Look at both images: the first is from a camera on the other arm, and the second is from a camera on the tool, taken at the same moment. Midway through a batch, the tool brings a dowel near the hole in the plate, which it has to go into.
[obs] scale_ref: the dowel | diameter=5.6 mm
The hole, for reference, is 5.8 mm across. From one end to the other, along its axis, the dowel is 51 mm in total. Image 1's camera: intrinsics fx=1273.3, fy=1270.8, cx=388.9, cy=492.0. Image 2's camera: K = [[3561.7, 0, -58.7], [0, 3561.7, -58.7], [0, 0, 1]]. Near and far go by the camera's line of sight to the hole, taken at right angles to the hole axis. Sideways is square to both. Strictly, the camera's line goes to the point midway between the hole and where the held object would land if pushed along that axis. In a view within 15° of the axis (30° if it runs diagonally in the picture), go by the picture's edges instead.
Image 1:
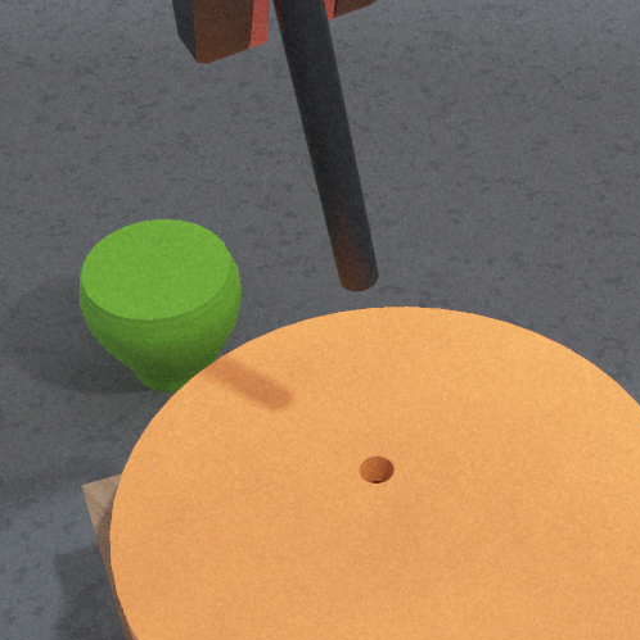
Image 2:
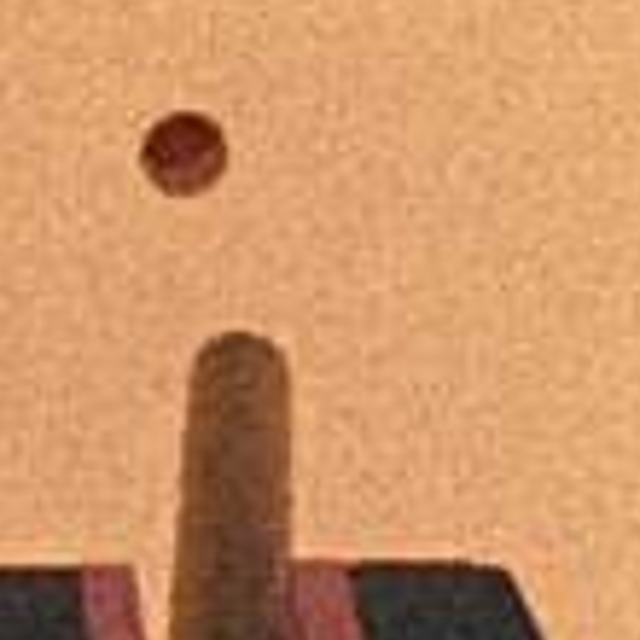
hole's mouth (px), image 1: (376, 469)
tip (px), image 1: (358, 276)
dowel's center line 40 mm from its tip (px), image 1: (304, 29)
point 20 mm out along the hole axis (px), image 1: (373, 387)
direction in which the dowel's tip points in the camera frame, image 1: [0.13, 0.56, 0.82]
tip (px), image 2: (239, 380)
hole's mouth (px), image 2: (184, 154)
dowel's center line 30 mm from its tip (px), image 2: (232, 591)
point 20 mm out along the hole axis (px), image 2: (223, 241)
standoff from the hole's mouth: 44.2 mm
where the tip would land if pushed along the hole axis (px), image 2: (151, 161)
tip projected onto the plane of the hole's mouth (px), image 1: (367, 476)

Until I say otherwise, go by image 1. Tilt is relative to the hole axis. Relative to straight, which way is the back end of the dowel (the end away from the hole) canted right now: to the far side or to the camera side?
Camera side

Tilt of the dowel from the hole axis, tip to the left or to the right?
right

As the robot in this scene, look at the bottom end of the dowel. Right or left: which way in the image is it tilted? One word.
right

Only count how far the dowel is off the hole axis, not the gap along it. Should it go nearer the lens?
No

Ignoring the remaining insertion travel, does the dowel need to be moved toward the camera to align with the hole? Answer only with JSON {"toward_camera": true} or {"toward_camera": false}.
{"toward_camera": false}

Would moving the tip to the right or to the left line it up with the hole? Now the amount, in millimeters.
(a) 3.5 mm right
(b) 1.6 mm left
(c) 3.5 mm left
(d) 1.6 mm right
d

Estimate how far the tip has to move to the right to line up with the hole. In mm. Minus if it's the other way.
+1.6
